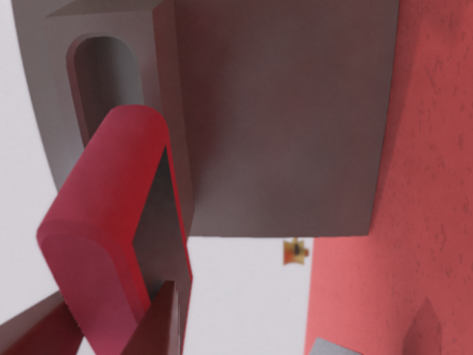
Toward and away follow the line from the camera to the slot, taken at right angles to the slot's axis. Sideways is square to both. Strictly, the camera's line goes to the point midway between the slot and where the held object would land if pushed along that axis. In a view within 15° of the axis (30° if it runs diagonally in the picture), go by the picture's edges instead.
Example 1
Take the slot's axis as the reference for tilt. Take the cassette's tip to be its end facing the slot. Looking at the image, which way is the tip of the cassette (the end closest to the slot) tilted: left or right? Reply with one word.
left

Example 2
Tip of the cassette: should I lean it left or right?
Right.

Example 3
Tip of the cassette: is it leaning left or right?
Left.

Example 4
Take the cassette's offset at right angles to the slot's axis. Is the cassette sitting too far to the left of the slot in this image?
No

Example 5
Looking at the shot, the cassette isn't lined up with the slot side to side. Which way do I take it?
Left

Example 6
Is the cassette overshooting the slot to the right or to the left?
right

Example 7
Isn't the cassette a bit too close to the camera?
No

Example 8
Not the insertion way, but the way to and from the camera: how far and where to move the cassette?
4 mm closer to the camera

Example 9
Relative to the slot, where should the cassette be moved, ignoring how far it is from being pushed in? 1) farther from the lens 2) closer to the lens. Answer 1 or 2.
2
